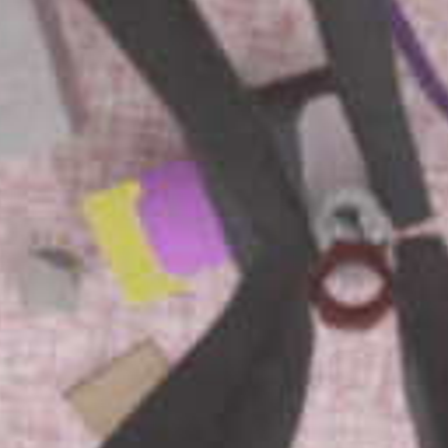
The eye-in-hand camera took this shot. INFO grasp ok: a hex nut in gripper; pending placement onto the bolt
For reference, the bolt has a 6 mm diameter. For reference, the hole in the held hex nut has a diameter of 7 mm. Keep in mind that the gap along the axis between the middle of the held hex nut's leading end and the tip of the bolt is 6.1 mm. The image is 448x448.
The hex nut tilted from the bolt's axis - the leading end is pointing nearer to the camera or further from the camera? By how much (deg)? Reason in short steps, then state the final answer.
If it were straight, the hex nut would be seen about 23° from end-on
It's seen about 20° from end-on
Its tail end leans 23 - 20 = 3° nearer to the camera, so its leading end points further from the camera
=> 3 degrees further
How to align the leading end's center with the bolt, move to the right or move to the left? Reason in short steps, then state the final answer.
Leading end at x=353, y=277, bolt at x=357, y=265
Gap along the axis ≈ 6.1 mm
Pushed straight on, it lands at x=350, y=258
Its miss has a component of 5.6 px to the left
Scale that way ≈ 7.97 px/mm
Offset = 5.6 / 7.97 = 0.7 mm
=> Right
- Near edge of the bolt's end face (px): x=352, y=243
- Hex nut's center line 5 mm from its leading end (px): x=352, y=292
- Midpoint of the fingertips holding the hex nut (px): x=353, y=292
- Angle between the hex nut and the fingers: 0 degrees
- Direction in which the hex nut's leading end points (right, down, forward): [0.02, -0.39, 0.92]
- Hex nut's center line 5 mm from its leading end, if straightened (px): x=356, y=293
